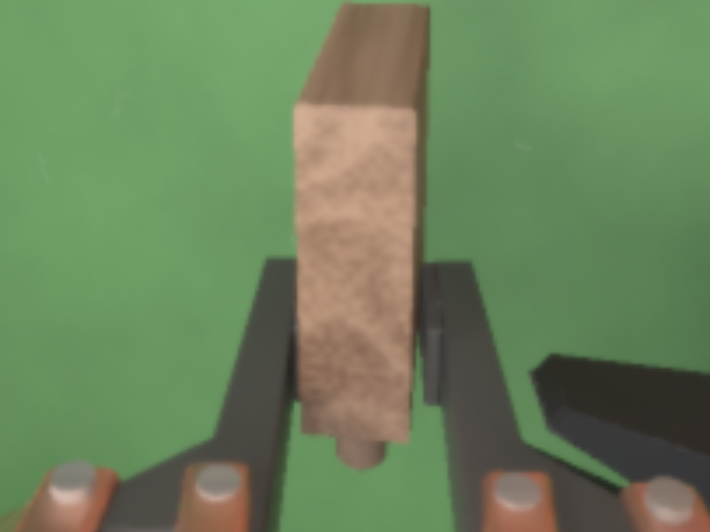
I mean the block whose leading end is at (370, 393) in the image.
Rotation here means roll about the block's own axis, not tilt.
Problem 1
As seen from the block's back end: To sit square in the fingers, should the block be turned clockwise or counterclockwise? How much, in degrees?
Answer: 5 degrees counterclockwise
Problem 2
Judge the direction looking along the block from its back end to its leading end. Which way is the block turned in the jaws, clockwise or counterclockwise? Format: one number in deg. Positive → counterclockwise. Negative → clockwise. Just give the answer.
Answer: -5
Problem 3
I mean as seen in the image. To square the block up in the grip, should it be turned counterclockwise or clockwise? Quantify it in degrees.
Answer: 5 degrees counterclockwise
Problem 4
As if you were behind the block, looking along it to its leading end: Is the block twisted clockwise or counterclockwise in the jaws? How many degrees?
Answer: 5 degrees clockwise
